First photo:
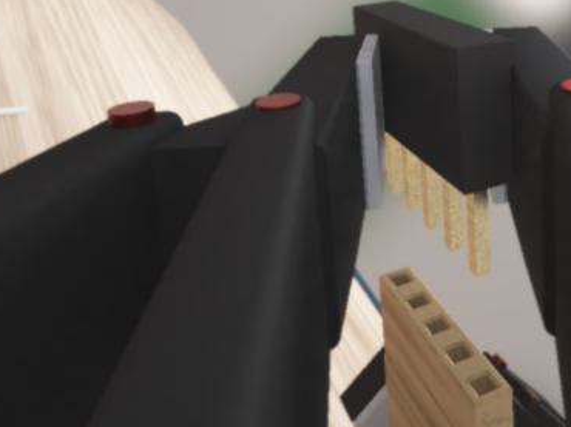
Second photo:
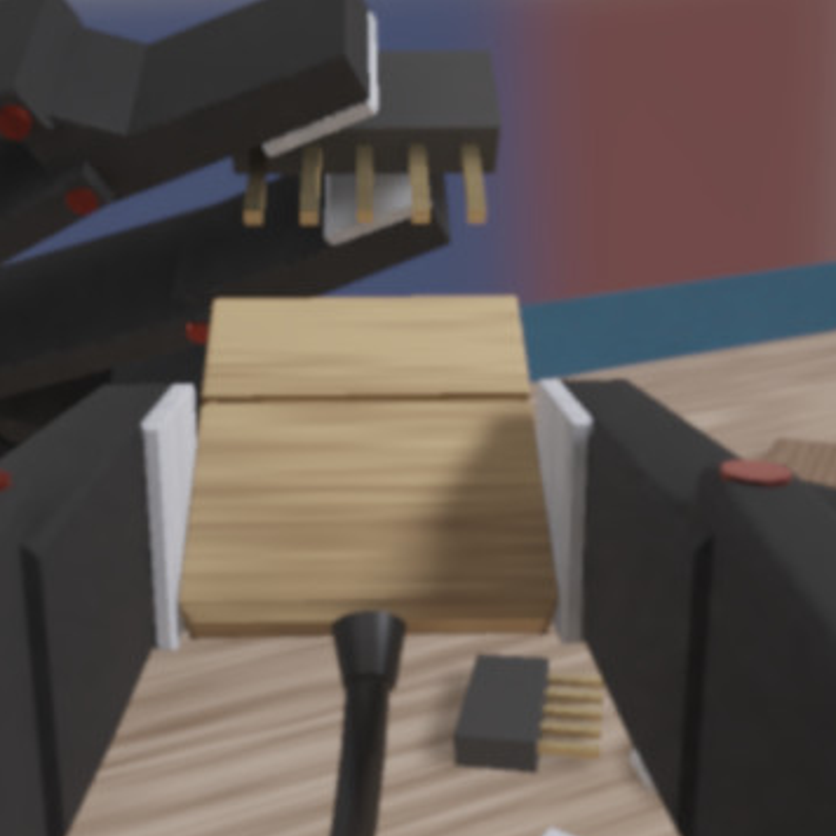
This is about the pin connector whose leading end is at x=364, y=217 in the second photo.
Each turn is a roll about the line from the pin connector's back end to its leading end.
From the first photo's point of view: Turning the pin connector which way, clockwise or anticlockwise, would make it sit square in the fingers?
Clockwise
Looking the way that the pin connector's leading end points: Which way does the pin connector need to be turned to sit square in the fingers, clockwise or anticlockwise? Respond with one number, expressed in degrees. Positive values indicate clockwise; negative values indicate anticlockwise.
25
